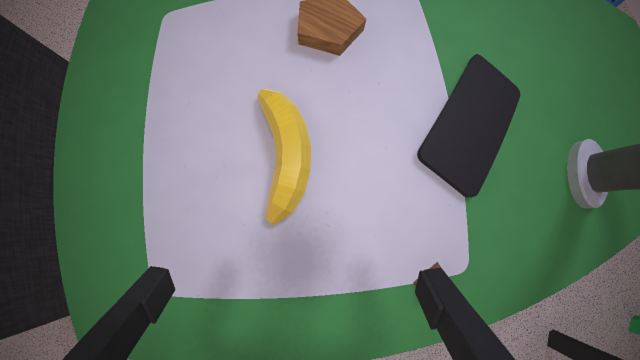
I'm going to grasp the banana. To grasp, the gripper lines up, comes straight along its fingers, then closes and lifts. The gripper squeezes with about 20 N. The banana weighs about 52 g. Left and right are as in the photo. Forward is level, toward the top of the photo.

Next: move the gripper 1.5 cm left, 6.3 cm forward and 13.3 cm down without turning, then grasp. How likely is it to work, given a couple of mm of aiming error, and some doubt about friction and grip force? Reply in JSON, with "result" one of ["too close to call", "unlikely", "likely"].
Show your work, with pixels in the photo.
Open fingertips: [237, 166] and [340, 164]
Their height above the table: 1.1 cm
Way in: clear.
The fingers overlap it by 1.8 cm from their tips.
Width at the pads: 3.0 cm
Once gripped, the pads press on it about 5° from head-on.
Weight: about 52 g
Center of mass: [286, 149]
The pads can hold that.
Answer: {"result": "likely"}

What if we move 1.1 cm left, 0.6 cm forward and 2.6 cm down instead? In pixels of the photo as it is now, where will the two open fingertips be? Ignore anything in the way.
[179, 251] and [371, 254]

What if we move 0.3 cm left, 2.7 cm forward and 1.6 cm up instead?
[138, 204] and [428, 202]

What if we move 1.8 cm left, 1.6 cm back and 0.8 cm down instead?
[149, 304] and [361, 317]

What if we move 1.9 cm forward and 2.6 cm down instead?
[200, 225] and [397, 224]
